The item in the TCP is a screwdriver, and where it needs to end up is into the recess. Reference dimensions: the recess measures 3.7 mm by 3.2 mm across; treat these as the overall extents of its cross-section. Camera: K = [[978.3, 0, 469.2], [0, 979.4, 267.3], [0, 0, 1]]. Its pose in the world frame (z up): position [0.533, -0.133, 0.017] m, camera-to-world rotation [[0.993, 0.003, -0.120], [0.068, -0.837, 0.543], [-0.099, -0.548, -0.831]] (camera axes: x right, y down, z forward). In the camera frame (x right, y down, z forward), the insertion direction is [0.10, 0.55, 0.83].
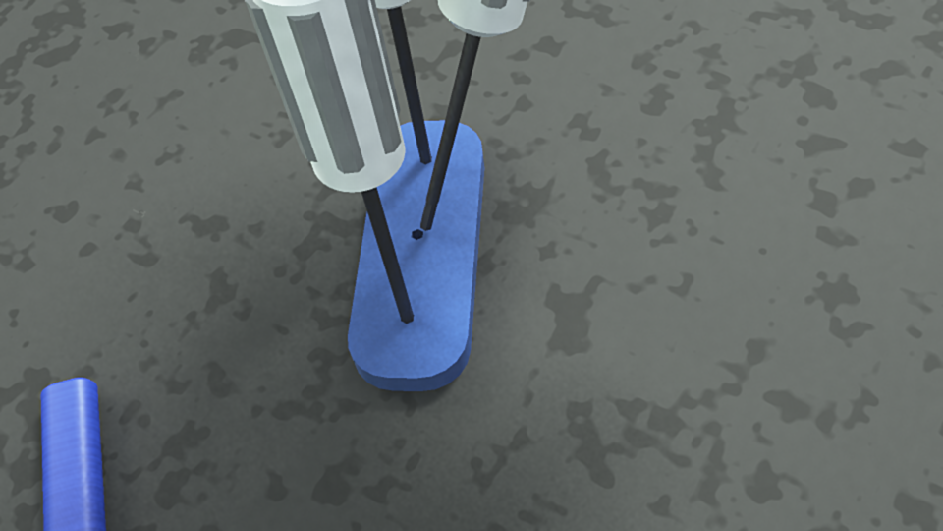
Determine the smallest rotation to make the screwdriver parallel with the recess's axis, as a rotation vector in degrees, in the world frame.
[10, -17, 0]
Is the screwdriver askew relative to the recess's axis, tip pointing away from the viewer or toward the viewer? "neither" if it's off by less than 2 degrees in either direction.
toward
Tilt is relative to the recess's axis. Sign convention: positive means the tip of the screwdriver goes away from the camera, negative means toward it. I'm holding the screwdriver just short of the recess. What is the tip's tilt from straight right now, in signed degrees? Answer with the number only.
-5
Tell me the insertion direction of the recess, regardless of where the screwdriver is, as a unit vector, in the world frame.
[0.00, 0.00, -1.00]
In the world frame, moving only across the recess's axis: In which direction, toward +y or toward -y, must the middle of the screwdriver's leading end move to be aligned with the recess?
-y
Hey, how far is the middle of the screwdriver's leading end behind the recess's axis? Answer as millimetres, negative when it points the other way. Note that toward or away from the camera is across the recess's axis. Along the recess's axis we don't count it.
0.2
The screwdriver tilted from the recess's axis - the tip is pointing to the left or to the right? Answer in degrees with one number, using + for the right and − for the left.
-19
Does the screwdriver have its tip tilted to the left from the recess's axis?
yes
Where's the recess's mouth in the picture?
[417, 234]
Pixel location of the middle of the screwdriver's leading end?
[425, 227]
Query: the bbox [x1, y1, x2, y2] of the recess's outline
[411, 229, 423, 239]
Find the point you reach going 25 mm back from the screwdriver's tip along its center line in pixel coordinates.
[443, 157]
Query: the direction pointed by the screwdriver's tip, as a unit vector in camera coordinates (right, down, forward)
[-0.21, 0.66, 0.72]
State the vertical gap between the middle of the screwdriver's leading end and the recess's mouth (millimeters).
2.2
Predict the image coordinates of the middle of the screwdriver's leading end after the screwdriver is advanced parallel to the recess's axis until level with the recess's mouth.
[426, 231]
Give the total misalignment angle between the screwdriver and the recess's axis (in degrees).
20
